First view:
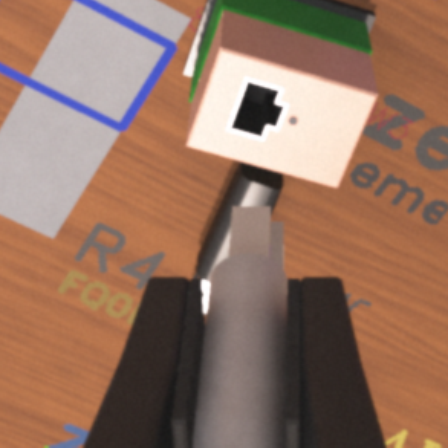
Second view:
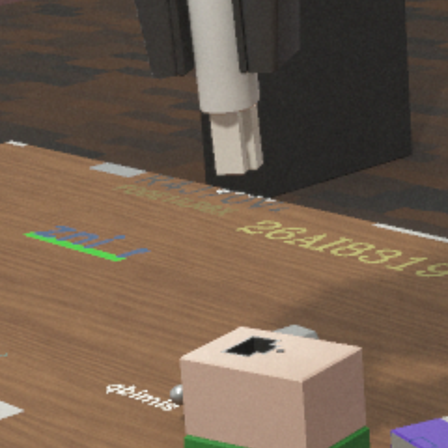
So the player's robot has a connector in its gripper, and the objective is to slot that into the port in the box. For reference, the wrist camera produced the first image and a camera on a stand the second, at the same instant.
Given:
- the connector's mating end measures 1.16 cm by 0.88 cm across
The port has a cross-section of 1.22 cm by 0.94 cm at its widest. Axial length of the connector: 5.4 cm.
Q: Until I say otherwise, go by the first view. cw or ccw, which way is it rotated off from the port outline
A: ccw
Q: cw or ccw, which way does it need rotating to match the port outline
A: cw
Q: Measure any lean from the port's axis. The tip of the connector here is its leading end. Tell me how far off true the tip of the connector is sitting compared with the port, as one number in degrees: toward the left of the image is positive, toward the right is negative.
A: -2°
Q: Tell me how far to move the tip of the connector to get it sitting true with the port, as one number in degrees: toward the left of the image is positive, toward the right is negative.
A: 2°
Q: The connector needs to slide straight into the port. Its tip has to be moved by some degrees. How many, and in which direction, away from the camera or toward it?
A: 2 degrees, away from the camera.
